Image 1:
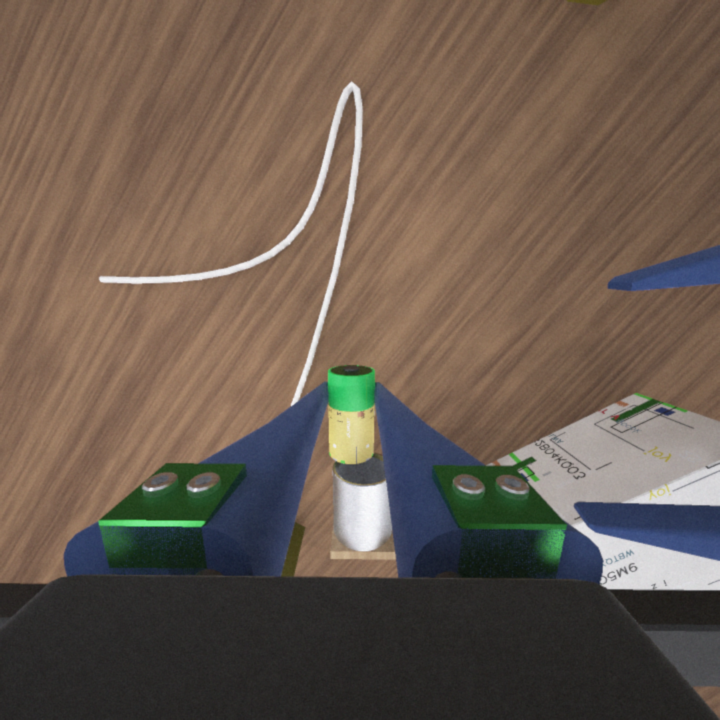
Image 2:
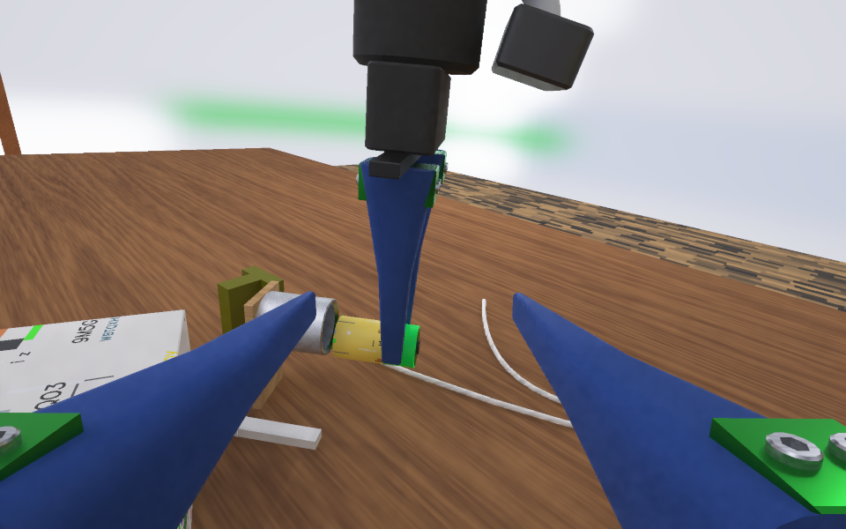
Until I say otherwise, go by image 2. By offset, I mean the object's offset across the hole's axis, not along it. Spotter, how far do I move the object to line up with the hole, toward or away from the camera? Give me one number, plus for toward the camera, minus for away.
+11 mm

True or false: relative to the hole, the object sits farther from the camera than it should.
True

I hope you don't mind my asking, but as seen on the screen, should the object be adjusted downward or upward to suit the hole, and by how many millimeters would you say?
Upward, 5 mm

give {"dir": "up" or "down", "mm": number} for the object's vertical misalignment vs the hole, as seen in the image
{"dir": "down", "mm": 5}
